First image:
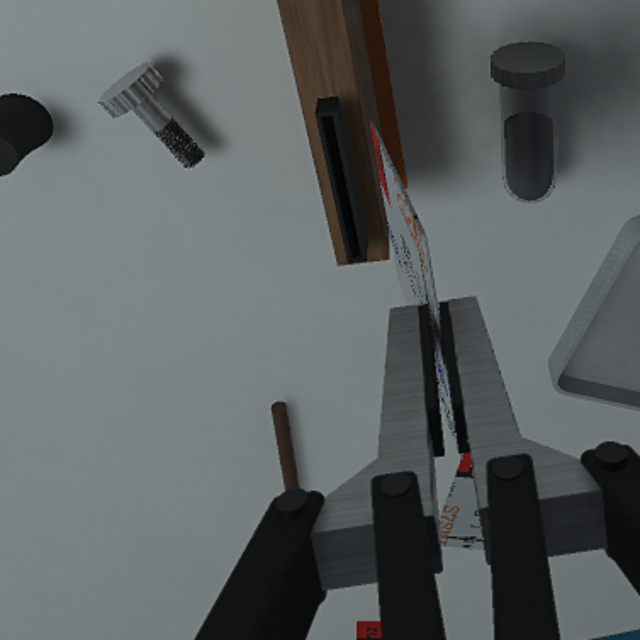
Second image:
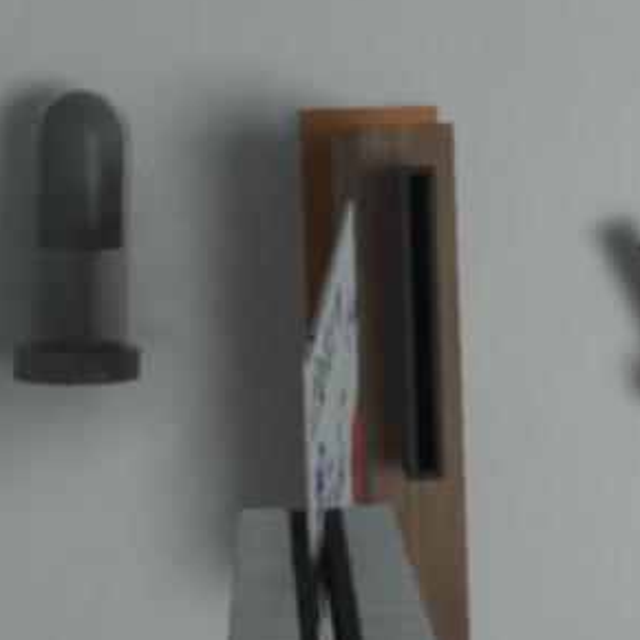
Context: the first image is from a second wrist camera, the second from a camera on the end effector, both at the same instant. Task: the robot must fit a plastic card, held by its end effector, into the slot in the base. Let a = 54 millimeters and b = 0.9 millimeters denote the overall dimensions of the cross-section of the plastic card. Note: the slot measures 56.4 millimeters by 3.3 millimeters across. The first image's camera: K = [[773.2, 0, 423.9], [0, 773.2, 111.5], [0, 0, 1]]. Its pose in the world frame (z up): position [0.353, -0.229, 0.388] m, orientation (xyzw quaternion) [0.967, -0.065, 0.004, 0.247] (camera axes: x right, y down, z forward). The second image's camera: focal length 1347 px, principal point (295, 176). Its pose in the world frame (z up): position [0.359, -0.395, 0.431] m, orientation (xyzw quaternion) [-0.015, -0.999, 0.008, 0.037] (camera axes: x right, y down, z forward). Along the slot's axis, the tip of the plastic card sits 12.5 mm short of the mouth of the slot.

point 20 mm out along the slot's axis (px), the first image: (339, 228)

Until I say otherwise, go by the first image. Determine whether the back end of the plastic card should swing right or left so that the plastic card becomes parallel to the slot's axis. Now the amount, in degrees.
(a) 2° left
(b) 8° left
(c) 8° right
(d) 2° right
b

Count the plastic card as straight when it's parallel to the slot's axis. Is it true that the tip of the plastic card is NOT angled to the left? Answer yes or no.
no

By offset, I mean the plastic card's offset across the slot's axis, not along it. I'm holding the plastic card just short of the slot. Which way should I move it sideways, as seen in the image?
Left.
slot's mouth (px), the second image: (422, 322)
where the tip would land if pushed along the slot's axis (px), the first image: (385, 179)
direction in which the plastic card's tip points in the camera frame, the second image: [0.10, -0.20, 0.98]
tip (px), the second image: (354, 346)

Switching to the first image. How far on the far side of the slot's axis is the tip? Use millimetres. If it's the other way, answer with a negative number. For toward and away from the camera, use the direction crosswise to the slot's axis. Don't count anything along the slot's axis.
-5.6

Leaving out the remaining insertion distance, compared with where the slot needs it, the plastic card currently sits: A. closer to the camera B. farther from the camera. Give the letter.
A
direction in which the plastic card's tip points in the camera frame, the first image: [-0.19, -0.25, 0.95]
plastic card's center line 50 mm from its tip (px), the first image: (413, 273)

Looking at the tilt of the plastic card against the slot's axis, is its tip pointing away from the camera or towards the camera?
away

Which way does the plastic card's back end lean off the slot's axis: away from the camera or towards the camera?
towards
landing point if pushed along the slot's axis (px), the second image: (346, 339)
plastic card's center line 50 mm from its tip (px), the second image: (334, 458)
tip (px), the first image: (385, 201)

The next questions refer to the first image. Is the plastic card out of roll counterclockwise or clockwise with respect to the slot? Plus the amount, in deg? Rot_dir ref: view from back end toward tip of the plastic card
0°
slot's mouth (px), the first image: (342, 191)

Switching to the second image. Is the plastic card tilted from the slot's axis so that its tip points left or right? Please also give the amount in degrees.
right, 10°

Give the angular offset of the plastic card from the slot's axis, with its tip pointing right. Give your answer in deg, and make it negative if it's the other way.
10
